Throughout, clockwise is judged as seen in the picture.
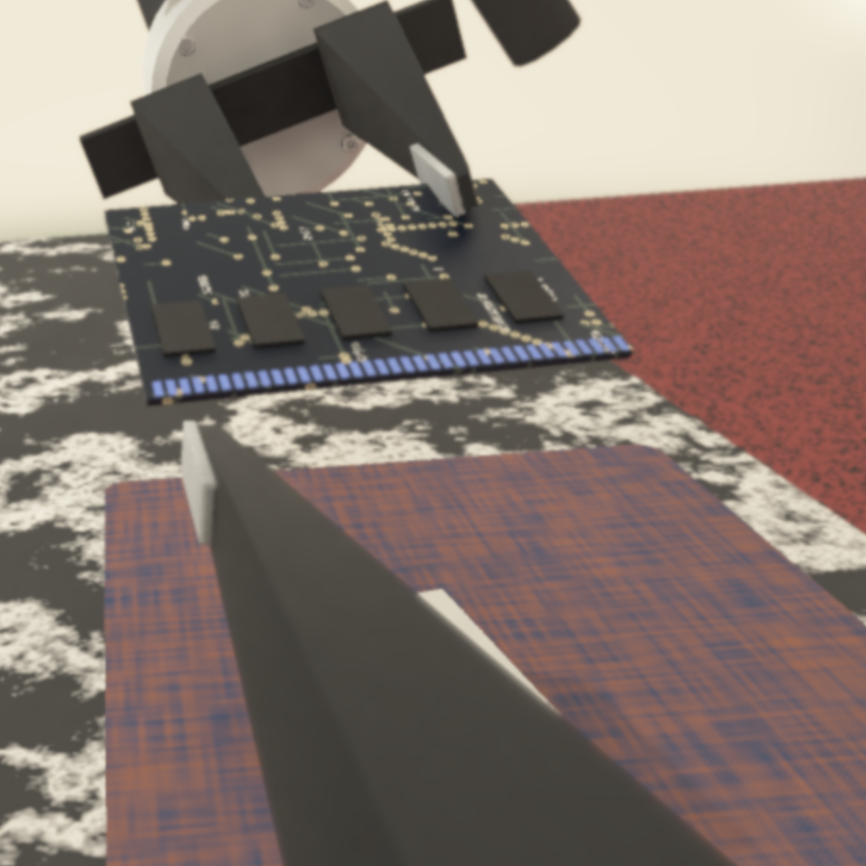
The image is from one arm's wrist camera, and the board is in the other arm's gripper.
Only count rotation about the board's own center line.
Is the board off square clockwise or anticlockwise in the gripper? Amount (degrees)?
18° clockwise
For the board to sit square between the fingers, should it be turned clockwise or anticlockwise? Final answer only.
Anticlockwise
